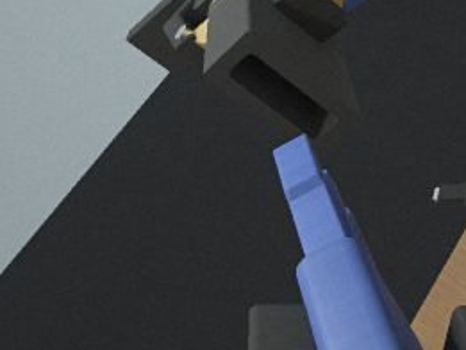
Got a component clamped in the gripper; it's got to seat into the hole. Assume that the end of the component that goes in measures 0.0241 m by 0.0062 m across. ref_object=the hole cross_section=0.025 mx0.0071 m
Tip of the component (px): [314, 184]
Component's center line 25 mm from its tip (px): [368, 327]
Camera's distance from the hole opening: 12.3 cm
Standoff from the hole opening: 20 mm
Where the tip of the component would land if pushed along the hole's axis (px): [302, 109]
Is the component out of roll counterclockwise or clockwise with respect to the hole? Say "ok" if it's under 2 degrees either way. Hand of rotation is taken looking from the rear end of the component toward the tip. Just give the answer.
Clockwise
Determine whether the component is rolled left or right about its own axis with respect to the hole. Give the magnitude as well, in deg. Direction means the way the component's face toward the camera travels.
Right, 22 degrees
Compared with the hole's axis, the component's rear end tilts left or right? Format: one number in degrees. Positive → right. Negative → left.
9
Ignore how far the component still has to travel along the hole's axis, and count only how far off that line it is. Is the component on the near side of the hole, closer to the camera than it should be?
No
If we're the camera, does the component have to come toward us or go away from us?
toward us
